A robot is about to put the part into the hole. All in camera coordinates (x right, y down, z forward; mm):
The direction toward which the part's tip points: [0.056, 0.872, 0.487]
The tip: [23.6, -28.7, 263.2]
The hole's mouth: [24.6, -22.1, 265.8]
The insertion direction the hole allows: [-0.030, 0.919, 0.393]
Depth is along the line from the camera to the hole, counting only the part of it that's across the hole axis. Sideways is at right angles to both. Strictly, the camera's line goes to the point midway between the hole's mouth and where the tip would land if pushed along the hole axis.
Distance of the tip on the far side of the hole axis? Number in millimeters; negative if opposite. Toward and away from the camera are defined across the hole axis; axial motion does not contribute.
0.1
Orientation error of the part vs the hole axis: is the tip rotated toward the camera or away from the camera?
Away
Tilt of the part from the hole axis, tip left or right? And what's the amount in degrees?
Right, 4°
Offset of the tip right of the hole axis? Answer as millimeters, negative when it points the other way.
-1.3
